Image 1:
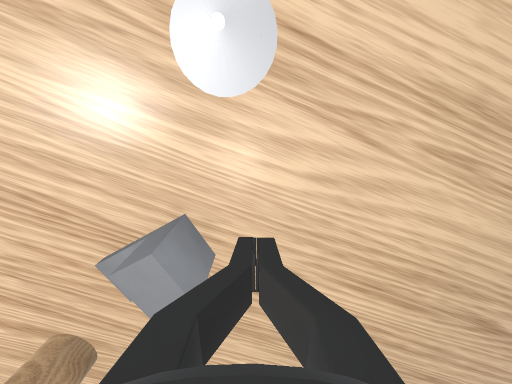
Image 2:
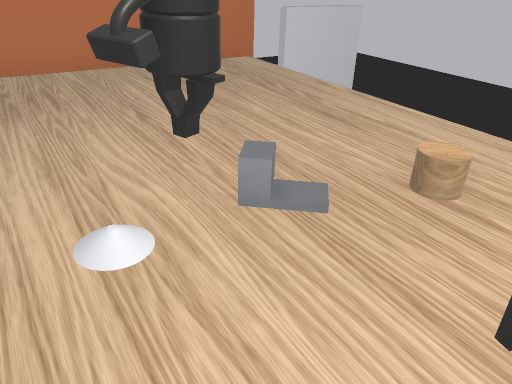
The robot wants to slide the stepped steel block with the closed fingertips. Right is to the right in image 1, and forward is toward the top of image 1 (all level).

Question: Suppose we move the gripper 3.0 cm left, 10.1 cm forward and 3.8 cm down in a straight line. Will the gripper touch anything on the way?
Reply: No.
